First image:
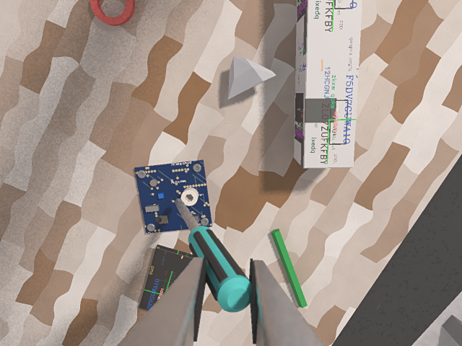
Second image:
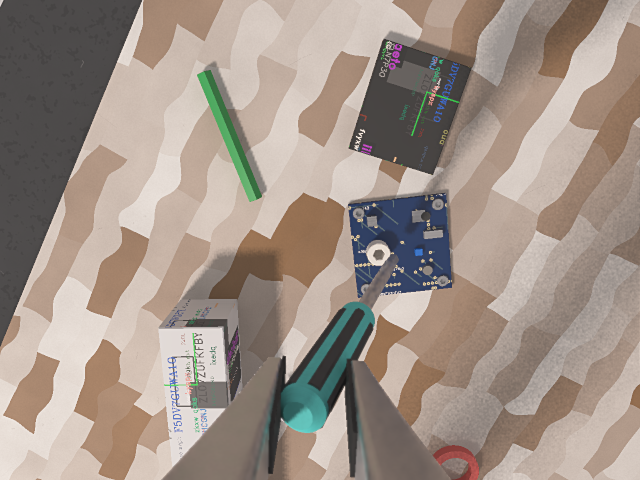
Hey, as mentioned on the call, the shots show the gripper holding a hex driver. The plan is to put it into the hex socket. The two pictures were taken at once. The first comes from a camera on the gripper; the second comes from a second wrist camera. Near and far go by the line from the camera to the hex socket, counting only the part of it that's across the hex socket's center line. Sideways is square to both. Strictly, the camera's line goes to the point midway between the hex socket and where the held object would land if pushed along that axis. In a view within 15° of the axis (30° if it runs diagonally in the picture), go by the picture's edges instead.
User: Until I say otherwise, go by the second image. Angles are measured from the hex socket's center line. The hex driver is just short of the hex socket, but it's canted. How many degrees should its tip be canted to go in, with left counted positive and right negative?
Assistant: +16.7°
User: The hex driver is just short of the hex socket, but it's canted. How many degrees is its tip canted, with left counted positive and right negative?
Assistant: -16.7°
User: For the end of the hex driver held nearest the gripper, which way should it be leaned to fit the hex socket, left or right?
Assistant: right
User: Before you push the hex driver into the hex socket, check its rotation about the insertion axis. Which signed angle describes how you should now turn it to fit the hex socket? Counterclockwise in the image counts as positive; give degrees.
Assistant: +9.0°
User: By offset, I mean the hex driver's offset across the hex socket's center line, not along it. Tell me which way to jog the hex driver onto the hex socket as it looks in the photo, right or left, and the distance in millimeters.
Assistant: Left, 6.4 millimeters
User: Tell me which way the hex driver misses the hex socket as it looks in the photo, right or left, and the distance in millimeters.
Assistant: Right, 6.4 millimeters
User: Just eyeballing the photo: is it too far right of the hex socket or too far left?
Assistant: It's too far right.
